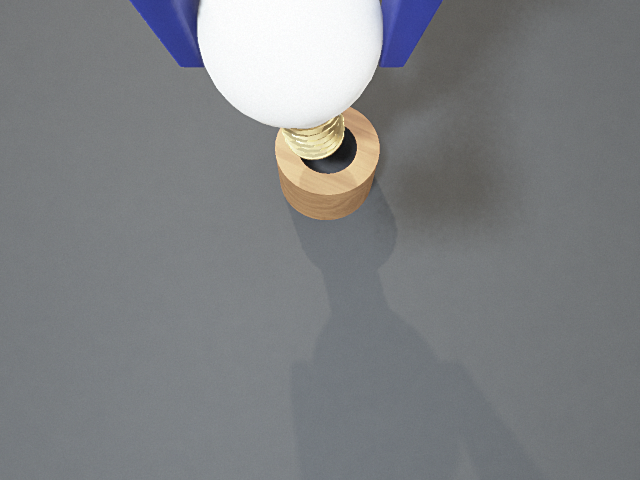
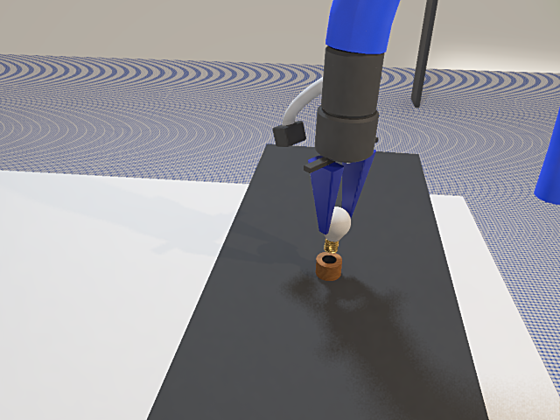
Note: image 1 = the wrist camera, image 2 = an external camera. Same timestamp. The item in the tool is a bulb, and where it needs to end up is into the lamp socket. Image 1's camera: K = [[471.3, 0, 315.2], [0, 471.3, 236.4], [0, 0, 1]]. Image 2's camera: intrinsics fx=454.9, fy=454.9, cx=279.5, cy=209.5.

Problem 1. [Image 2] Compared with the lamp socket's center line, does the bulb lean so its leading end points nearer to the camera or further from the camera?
Nearer
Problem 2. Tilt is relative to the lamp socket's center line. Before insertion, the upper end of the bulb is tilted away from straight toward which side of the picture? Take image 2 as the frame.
Right
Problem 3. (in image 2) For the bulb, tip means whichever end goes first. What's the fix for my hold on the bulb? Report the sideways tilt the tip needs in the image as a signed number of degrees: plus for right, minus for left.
4°
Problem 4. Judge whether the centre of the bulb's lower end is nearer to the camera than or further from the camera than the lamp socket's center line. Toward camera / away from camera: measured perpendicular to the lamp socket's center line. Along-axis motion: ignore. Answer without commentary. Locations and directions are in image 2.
Further
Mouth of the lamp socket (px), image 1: [327, 146]
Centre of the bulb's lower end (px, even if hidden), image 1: [315, 134]
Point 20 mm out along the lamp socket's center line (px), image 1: [329, 108]
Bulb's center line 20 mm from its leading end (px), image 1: [304, 90]
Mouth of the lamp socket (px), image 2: [329, 259]
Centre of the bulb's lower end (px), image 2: [330, 250]
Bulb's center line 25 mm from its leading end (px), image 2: [333, 232]
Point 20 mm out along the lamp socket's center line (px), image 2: [330, 246]
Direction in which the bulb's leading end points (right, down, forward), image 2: [-0.10, 0.89, 0.45]
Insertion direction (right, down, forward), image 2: [-0.01, 0.85, 0.52]
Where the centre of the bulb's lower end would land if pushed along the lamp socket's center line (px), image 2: [329, 257]
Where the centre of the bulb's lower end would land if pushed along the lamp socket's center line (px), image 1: [315, 153]
